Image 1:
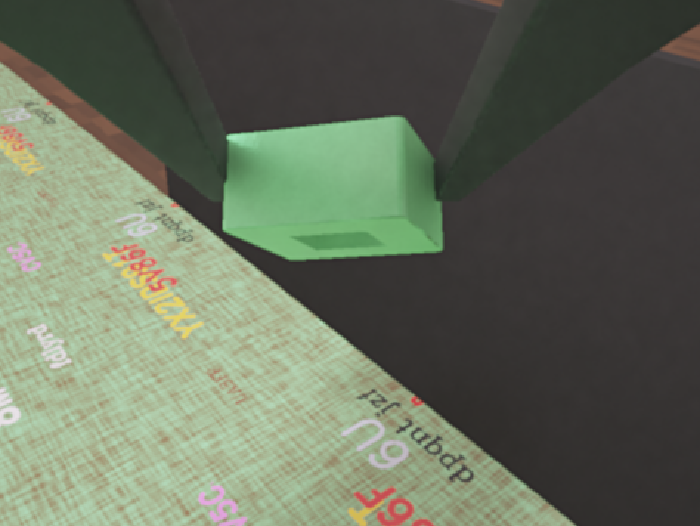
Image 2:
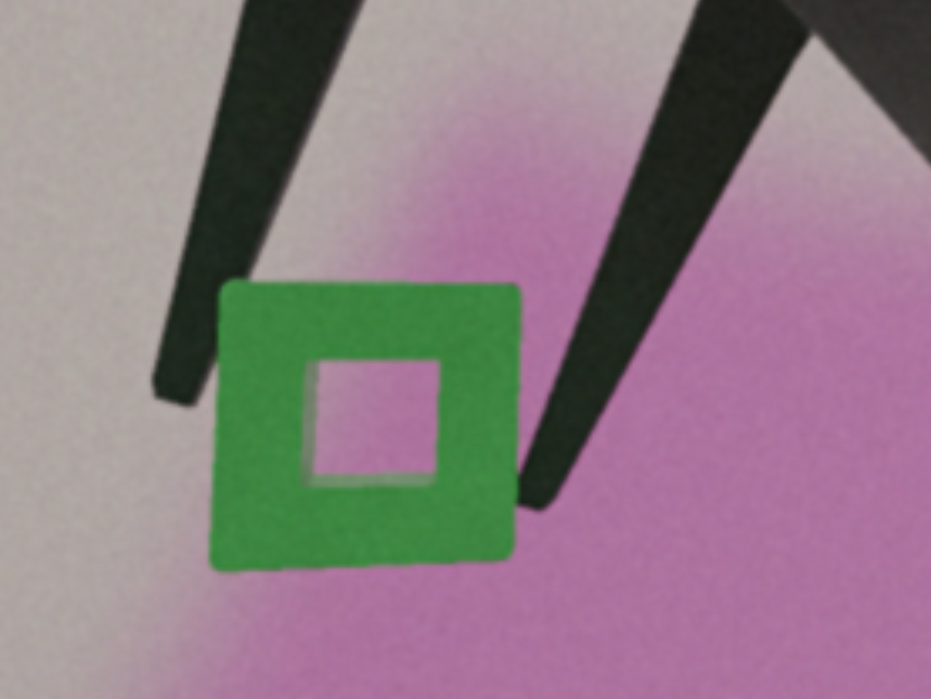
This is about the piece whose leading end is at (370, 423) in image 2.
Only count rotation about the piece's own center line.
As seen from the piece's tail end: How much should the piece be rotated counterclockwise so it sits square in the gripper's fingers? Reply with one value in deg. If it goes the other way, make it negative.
+18
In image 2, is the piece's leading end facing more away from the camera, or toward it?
toward
